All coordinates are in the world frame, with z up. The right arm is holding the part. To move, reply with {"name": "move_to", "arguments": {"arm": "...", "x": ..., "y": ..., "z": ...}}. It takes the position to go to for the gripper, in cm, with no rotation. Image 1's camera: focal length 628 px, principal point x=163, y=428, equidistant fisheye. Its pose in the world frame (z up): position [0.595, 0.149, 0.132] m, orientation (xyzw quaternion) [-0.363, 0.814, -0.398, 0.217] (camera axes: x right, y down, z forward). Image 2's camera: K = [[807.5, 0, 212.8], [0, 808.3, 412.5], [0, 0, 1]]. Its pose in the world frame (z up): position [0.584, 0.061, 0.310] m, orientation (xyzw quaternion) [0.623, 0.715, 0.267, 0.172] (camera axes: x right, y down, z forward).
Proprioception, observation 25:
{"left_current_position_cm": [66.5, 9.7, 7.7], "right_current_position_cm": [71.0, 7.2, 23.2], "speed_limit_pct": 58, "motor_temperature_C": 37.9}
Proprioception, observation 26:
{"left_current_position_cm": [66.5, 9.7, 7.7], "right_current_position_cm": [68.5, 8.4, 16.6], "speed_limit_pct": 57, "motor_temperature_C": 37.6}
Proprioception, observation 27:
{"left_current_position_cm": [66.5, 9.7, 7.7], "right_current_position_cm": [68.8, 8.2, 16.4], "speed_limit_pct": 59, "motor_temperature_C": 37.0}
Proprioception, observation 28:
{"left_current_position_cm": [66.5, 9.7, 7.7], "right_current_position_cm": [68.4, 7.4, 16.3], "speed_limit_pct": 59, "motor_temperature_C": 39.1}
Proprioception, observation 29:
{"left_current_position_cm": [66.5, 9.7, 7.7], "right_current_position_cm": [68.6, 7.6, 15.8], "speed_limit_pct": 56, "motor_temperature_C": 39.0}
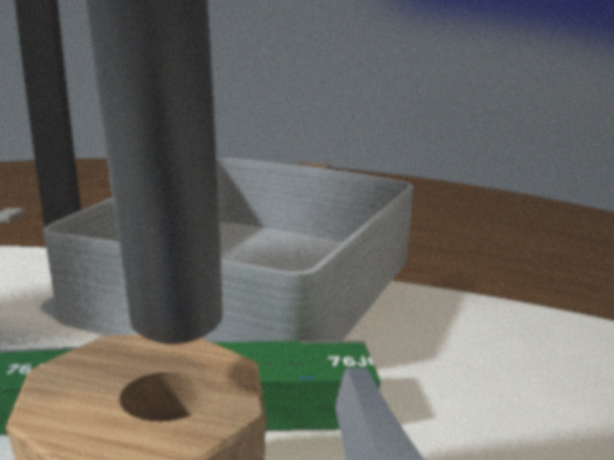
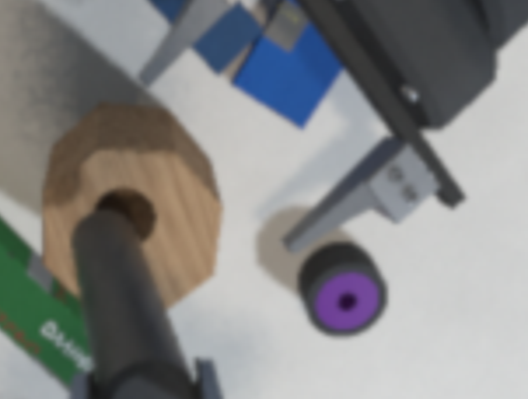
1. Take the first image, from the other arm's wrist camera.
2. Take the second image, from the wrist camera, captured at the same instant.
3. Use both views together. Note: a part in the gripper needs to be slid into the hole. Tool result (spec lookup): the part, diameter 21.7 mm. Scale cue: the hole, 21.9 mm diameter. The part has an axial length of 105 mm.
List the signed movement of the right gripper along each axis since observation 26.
[0.1, -0.8, -0.8]
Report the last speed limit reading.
56%
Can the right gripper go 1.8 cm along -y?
{"name": "move_to", "arguments": {"arm": "right", "x": 68.6, "y": 5.8, "z": 15.8}}
